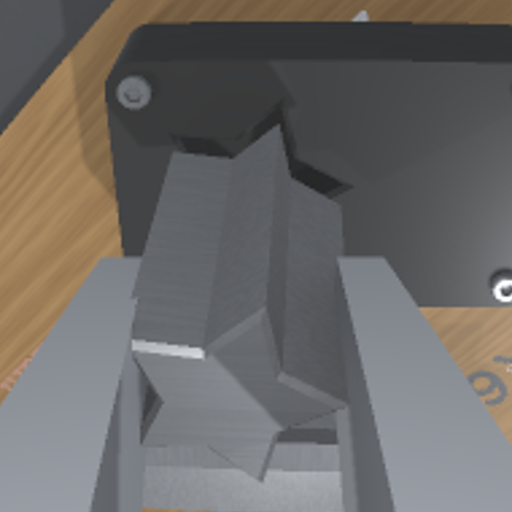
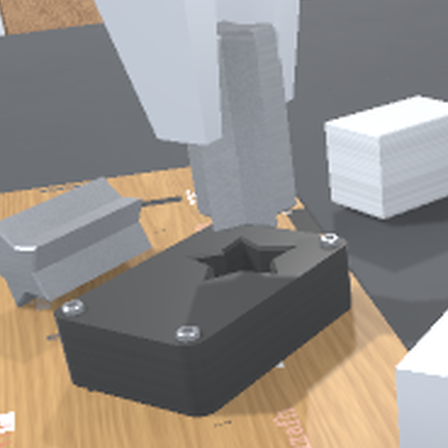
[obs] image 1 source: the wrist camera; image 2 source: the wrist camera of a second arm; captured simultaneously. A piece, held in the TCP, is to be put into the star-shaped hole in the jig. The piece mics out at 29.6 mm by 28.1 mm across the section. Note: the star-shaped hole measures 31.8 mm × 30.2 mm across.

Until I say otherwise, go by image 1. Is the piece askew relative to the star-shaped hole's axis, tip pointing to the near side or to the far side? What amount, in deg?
0°
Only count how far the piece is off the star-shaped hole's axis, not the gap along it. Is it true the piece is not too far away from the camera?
Yes
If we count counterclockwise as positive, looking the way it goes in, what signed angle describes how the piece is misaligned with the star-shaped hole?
-2°
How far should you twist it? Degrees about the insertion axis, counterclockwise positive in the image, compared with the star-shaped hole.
+2
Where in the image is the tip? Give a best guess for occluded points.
[249, 199]
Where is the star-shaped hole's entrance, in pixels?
[253, 186]
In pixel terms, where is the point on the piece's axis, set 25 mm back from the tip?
[239, 283]
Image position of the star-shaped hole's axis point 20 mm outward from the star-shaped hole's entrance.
[247, 243]
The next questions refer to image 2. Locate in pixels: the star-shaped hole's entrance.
[240, 258]
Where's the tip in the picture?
[247, 216]
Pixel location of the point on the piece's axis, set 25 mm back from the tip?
[235, 130]
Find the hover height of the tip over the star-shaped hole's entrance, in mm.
13.7 mm
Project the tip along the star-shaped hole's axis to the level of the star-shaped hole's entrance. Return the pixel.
[253, 260]
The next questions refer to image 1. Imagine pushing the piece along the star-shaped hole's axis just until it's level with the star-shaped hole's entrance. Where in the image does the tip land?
[253, 163]
